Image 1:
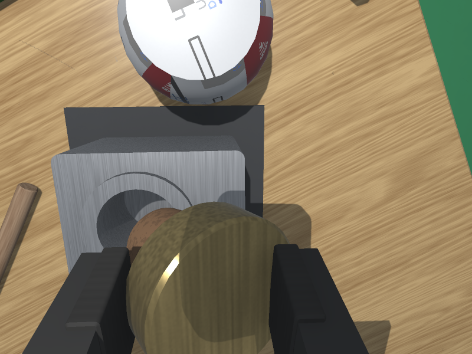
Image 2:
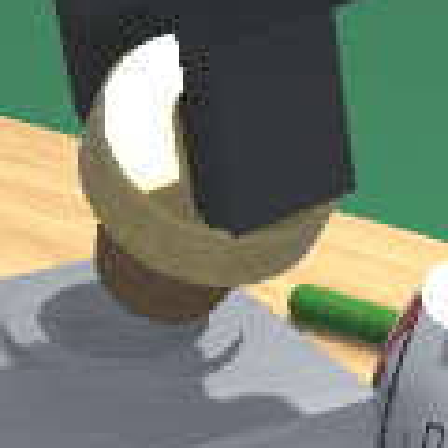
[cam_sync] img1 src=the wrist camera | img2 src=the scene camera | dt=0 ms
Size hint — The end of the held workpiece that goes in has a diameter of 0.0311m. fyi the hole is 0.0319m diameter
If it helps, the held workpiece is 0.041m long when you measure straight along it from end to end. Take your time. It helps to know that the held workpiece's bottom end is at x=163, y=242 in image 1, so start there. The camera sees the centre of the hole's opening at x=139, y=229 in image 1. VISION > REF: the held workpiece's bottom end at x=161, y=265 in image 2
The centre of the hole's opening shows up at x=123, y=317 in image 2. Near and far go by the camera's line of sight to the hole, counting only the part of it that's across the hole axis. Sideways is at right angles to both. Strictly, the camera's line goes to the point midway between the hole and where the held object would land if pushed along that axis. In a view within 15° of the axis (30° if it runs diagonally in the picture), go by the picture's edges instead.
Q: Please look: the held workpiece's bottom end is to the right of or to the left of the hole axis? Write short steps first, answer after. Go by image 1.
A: Leading end at x=163, y=242, hole at x=139, y=229
Gap along the axis ≈ 15.6 mm
Pushed straight in, it lands at x=169, y=225
Its miss has a component of 25.5 px to the right
Scale that way ≈ 2.63 px/mm
Offset = 25.5 / 2.63 = 9.7 mm
Answer: right
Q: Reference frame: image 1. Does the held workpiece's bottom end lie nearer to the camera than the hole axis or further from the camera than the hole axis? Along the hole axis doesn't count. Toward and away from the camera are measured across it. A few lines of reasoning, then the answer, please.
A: Image 1: leading end at x=163, y=242, hole at x=139, y=229
Image 2: leading end at x=161, y=265, hole at x=123, y=317
Let g be the gap along the axis, d the offset away from image 1's camera, and s the offset to the right in image 1
s ≈ 9.7 mm
In image 1 it looks 0.4 mm out along the axis: 0.44 g + 0.9 d - 0.08 s = 0.4
In image 2 it looks 9.4 mm out along the axis: 0.89 g - 0.02 d - 0.46 s = 9.4
Solving: g = 15.4 mm, d = -6.2 mm
Answer: nearer
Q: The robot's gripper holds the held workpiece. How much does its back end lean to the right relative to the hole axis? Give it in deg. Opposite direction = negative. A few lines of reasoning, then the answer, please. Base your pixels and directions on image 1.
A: Leading end at x=163, y=242
30 mm back along its center line: x=209, y=283
If it were straight, that would be at x=145, y=294
The difference has a component of 55.9 px to the right
At about 3.85 px/mm, that's 55.9 / 3.85 = 14.5 mm
Its back end leans asin(14.5 / 30) = 29° that way, so its leading end points to the left
Answer: 29
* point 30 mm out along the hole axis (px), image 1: x=116, y=269
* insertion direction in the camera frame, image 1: [-0.06, -0.26, 0.96]
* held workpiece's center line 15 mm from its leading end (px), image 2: x=183, y=218
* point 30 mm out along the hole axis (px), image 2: x=124, y=169
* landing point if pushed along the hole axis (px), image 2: x=160, y=342
